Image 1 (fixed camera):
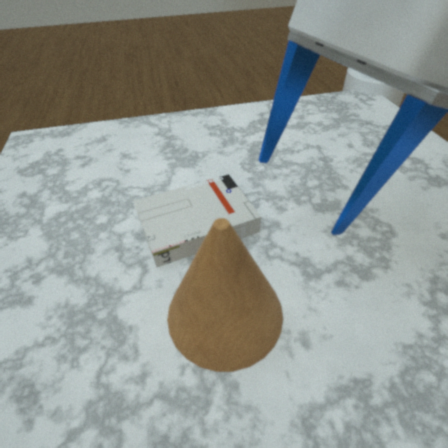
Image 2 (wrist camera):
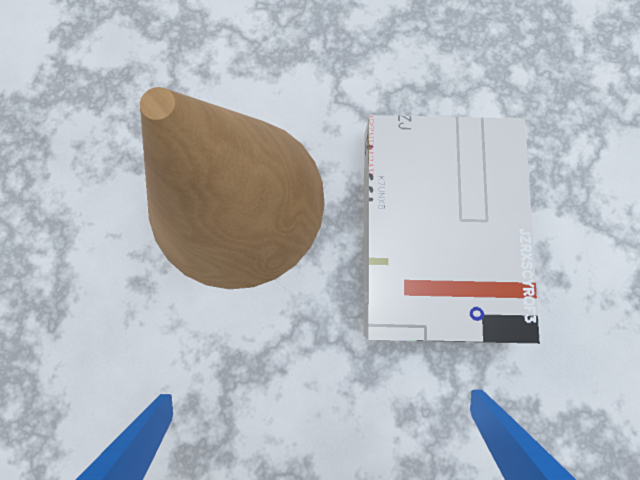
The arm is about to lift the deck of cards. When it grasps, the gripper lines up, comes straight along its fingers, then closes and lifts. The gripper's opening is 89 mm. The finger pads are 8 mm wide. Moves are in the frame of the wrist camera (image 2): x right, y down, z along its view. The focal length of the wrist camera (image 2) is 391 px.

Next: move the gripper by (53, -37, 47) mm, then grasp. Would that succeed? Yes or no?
Yes

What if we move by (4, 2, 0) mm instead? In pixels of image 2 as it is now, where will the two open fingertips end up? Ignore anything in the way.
(185, 410) and (482, 406)

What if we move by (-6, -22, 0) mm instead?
(153, 329) and (451, 325)
